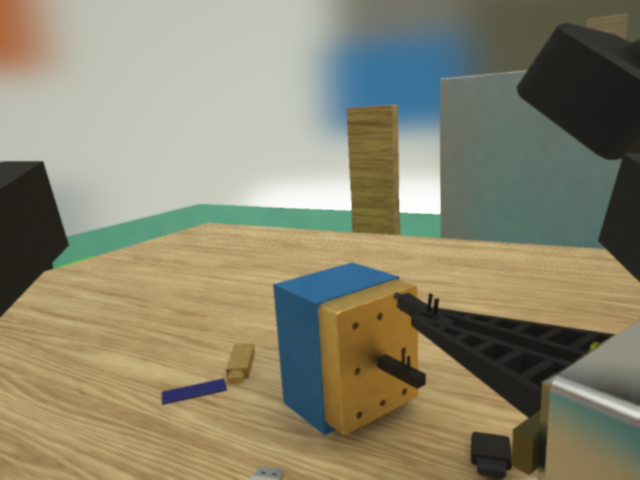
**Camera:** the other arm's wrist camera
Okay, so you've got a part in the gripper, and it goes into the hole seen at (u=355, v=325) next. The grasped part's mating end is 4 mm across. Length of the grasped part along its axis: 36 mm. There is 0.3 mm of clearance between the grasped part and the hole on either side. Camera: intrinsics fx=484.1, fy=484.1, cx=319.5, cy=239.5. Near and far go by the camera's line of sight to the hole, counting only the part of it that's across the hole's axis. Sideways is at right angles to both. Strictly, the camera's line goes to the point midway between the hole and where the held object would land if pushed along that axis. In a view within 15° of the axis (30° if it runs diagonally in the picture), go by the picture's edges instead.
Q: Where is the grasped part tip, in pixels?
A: (396, 295)

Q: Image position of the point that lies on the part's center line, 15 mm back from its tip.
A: (416, 308)

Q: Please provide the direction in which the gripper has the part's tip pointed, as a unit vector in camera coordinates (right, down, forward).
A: [-0.52, -0.34, 0.78]

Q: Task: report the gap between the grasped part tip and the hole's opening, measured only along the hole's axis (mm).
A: 27.2 mm

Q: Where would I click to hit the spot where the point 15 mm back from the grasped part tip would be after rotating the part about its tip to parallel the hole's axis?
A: (418, 303)

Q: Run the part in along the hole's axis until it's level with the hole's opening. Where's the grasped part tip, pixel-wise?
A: (360, 282)

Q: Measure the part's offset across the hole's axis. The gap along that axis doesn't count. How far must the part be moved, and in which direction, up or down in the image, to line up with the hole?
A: 22.5 mm down

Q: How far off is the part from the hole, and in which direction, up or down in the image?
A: 22.5 mm up

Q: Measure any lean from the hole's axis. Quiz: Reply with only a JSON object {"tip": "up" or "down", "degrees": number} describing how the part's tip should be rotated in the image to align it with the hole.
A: {"tip": "down", "degrees": 11}

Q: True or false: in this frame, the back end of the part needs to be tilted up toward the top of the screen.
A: True
